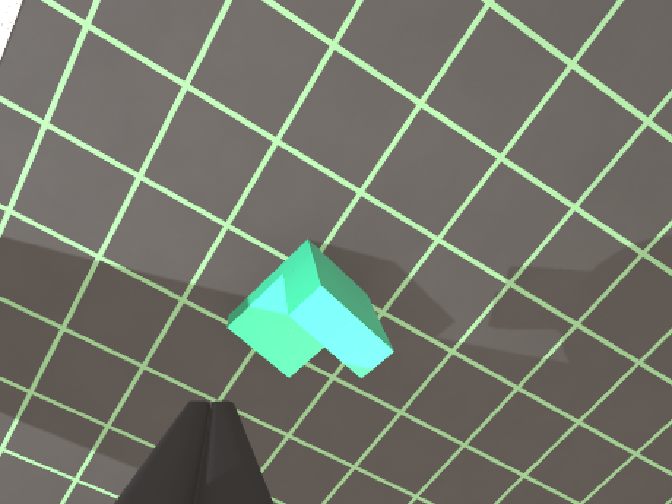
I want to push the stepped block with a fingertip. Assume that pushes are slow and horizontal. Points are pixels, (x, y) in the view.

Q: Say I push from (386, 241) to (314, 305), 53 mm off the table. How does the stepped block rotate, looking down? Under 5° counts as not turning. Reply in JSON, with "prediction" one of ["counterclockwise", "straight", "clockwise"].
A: {"prediction": "counterclockwise"}
